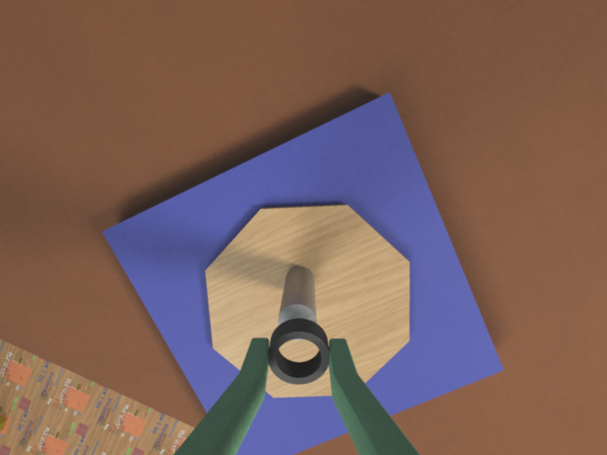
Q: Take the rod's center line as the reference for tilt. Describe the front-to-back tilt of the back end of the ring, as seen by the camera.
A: Leaning away from the camera
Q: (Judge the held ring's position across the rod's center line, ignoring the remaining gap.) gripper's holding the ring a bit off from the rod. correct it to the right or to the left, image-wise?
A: to the left
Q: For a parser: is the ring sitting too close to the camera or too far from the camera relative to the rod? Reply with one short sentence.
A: It is too far from the camera.
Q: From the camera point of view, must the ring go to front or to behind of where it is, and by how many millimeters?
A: To front, 4.2 mm
